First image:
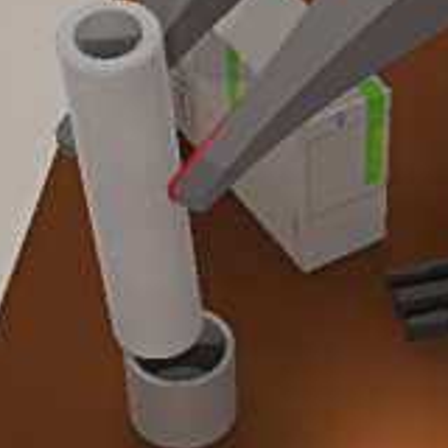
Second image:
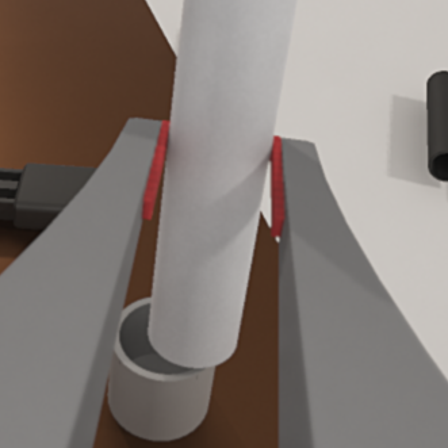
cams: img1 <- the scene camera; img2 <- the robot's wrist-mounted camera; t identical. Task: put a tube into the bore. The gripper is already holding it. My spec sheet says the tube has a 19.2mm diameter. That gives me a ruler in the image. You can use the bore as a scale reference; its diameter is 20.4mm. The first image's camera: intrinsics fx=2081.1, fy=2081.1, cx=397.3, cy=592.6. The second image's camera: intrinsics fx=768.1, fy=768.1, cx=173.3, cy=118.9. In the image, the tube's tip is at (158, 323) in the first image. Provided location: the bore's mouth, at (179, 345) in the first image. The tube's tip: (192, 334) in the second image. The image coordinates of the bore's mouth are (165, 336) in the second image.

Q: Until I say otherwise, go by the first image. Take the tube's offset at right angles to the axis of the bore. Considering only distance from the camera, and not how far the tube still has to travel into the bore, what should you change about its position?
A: Move it closer to the camera
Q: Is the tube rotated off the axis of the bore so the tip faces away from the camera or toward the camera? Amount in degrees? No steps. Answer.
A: 4° away
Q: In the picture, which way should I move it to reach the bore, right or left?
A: right
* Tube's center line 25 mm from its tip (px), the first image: (144, 245)
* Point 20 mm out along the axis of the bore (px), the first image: (174, 279)
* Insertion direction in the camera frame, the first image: [-0.04, 0.59, 0.81]
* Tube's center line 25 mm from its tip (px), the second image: (205, 240)
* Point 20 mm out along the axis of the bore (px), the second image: (173, 269)
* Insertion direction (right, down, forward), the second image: [-0.09, 0.83, 0.54]
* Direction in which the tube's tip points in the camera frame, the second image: [-0.10, 0.88, 0.46]
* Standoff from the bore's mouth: 2.9 mm
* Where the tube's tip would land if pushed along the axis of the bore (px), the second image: (191, 343)
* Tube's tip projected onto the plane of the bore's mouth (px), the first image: (159, 332)
